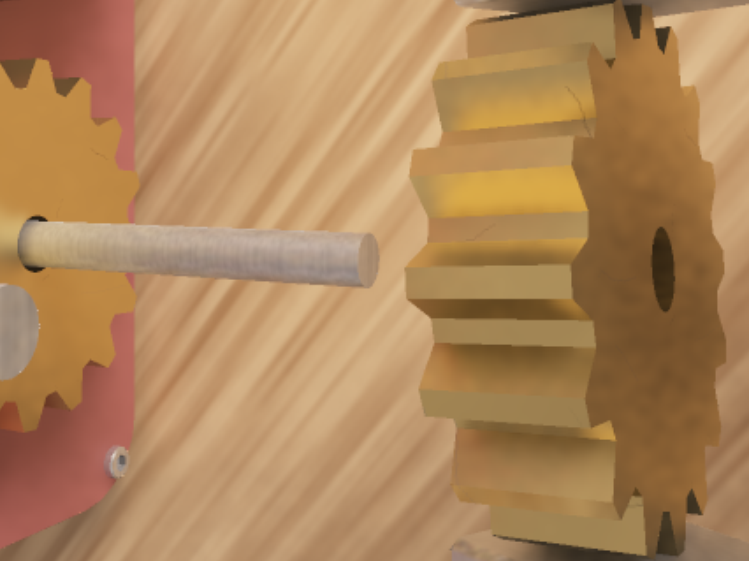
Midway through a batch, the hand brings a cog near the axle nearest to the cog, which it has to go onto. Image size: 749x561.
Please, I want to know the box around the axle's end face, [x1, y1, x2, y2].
[357, 233, 379, 288]
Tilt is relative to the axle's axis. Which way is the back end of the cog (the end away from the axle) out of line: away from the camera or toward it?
Toward it
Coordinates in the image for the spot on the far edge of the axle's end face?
[379, 261]
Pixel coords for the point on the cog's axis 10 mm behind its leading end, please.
[643, 269]
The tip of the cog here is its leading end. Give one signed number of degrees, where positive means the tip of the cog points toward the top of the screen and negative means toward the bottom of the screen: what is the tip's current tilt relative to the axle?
-3.6
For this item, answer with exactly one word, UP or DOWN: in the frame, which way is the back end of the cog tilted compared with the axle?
UP
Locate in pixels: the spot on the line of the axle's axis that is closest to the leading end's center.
[540, 269]
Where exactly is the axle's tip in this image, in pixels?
[368, 260]
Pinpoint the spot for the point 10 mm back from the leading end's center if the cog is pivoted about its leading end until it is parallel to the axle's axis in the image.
[646, 277]
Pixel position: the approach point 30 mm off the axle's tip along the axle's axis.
[700, 277]
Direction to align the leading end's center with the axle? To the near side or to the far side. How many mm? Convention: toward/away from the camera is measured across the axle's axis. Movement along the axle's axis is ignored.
Far side, 5.9 mm
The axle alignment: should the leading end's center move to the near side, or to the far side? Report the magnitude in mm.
Far side, 5.9 mm
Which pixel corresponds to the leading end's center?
[522, 271]
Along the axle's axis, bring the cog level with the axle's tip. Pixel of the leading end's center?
[343, 261]
